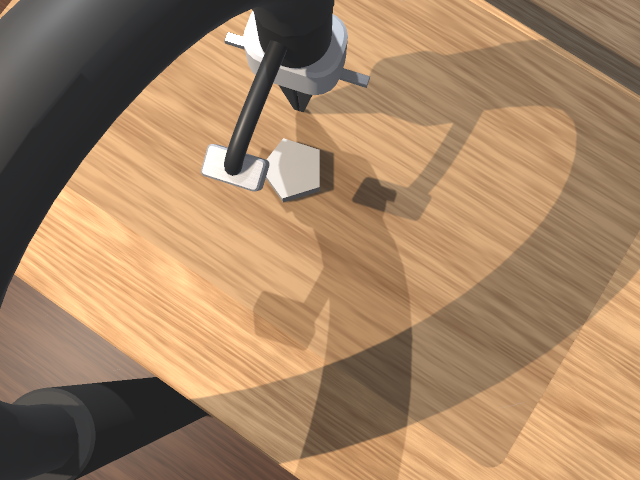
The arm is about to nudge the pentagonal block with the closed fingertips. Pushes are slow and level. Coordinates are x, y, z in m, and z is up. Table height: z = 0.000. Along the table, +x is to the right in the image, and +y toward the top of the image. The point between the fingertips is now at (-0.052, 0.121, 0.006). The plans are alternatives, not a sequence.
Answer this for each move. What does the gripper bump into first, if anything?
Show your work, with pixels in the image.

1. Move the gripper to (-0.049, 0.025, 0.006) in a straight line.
Path of the gripper's tip: (300, 106) to (303, 200)
Height above the table: 0.006 m to 0.006 m
After 0.037 m, a finger hits the pentagonal block at (305, 145).
Answer: The pentagonal block

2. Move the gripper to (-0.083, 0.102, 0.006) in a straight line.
Path of the gripper's tip: (300, 106) to (268, 124)
Height above the table: 0.006 m to 0.006 m
Nothing is in the way.
Answer: Nothing

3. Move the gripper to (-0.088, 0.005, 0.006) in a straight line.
Path of the gripper's tip: (300, 106) to (263, 219)
Height above the table: 0.006 m to 0.006 m
After 0.034 m, a finger hits the pentagonal block at (289, 140).
Answer: The pentagonal block
